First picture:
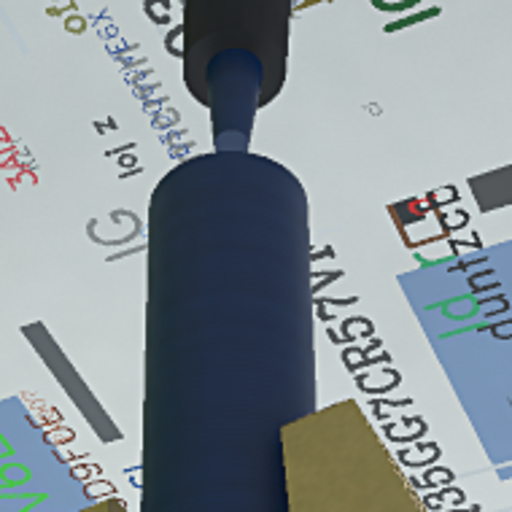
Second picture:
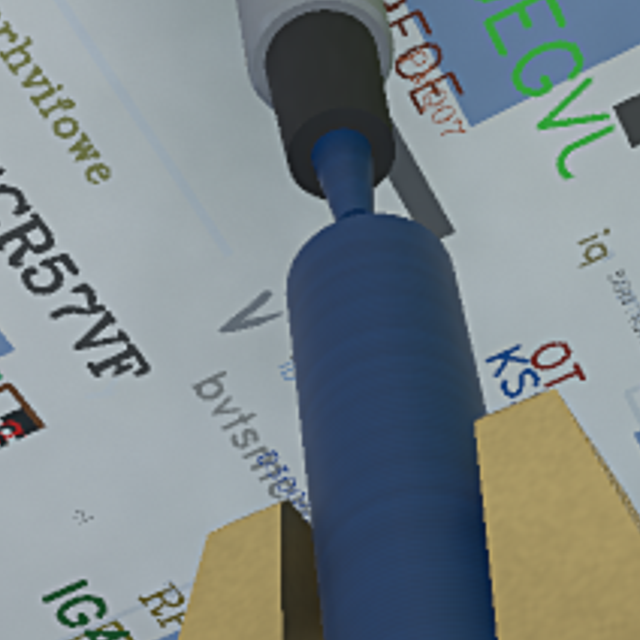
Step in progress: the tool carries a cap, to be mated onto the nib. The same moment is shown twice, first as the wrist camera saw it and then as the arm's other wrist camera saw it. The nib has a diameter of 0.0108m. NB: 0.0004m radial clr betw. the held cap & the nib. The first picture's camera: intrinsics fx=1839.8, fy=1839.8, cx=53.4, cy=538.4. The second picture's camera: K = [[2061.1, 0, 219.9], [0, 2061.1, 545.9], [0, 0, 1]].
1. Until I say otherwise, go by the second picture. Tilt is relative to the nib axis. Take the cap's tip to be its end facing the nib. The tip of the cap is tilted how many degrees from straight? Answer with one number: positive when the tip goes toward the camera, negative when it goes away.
-4°
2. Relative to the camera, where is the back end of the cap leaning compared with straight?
Toward the camera
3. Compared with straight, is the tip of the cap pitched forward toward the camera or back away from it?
The tip is pitched back away from the camera.
